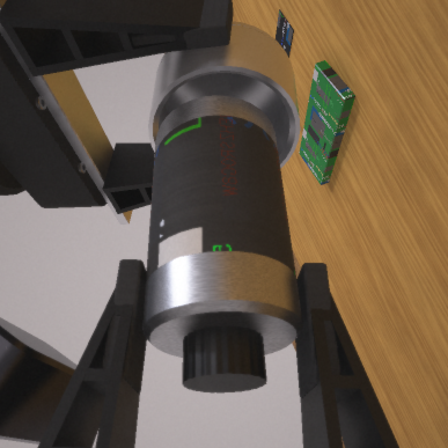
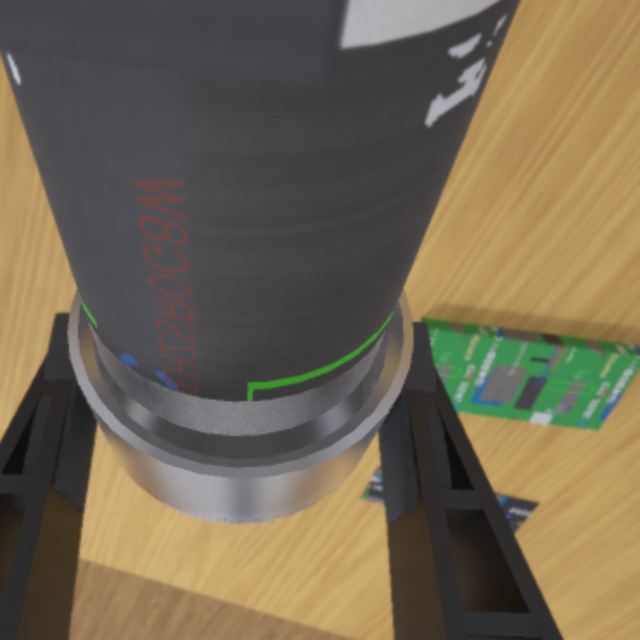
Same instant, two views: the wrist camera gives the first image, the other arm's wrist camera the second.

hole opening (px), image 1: (223, 138)
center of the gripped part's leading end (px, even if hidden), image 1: (215, 145)
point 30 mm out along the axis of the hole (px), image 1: (222, 200)
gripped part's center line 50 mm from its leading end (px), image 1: (220, 260)
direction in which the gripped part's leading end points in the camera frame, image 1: [-0.02, -0.88, 0.48]
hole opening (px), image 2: (240, 311)
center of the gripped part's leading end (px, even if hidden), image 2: (236, 312)
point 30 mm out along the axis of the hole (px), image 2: (244, 168)
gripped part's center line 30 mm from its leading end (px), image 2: (242, 149)
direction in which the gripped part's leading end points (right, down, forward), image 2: [0.00, 0.56, 0.83]
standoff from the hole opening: 3.9 mm
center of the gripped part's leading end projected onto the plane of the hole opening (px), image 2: (236, 325)
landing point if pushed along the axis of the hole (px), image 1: (216, 138)
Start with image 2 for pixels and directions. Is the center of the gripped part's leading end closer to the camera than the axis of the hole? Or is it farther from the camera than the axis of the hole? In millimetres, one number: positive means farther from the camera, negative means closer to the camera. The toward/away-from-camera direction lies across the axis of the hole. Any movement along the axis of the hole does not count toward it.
-2.8
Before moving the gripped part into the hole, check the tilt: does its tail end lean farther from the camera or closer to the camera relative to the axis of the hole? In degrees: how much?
farther, 3°
